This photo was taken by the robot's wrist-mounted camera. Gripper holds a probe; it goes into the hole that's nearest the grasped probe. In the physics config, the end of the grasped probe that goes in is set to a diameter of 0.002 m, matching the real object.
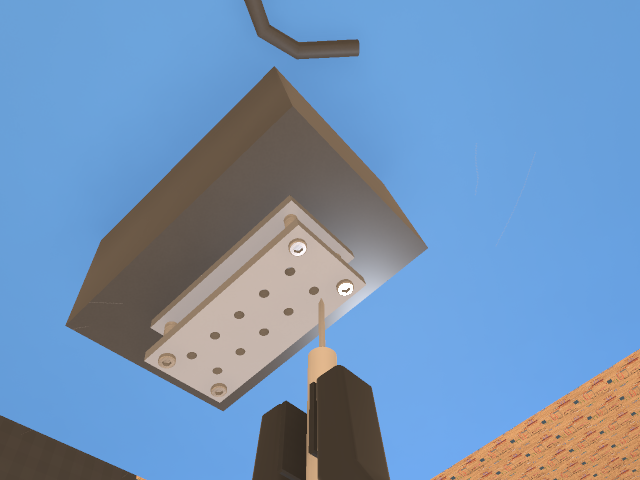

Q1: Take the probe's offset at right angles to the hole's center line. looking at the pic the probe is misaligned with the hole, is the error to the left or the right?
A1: to the right
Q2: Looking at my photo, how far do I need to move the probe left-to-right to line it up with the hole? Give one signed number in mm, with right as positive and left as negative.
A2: -2 mm
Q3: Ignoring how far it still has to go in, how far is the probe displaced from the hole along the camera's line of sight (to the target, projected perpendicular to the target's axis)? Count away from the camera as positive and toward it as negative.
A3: +3 mm
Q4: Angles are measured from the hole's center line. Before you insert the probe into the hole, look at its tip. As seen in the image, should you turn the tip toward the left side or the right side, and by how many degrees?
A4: The left side, 10 degrees
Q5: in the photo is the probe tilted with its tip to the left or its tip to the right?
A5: right
